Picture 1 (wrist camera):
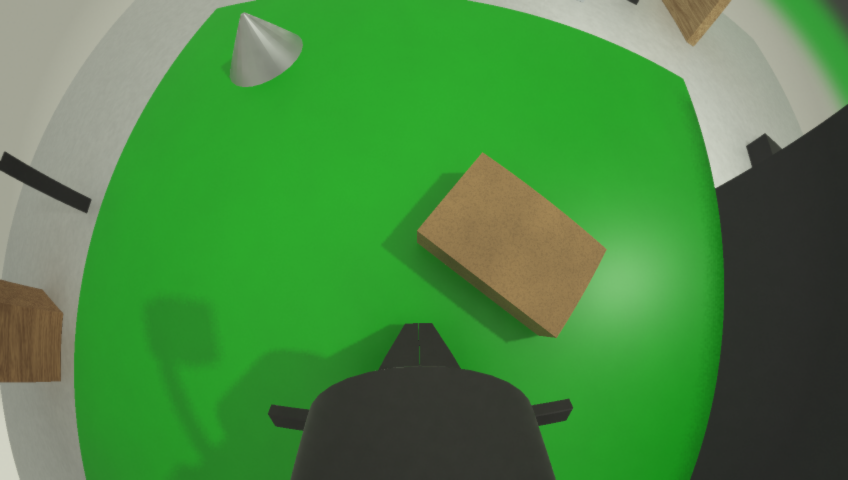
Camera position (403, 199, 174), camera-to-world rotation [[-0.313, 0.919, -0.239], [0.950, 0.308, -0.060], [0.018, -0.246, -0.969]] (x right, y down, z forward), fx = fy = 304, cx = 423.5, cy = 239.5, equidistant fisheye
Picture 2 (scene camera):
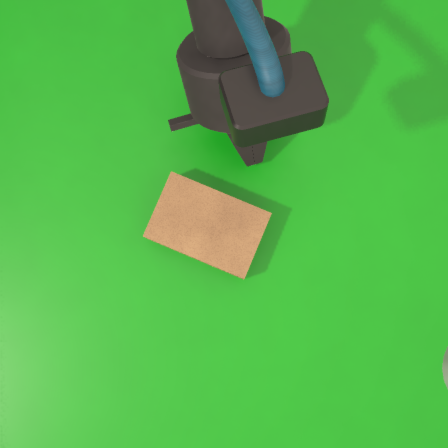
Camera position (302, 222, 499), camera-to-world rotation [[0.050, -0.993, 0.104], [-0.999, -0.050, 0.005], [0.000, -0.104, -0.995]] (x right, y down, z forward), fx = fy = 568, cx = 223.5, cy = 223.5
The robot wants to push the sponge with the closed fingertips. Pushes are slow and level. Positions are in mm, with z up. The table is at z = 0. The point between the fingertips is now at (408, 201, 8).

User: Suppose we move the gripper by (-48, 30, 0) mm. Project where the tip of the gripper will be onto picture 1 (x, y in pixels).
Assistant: (494, 261)

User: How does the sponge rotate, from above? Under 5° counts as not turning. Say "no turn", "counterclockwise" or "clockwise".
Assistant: no turn

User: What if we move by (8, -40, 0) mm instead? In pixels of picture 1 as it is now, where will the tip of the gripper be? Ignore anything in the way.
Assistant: (345, 316)

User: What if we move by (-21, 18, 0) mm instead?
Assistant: (461, 299)

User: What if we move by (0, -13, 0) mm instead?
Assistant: (396, 319)

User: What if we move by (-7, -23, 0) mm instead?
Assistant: (383, 300)
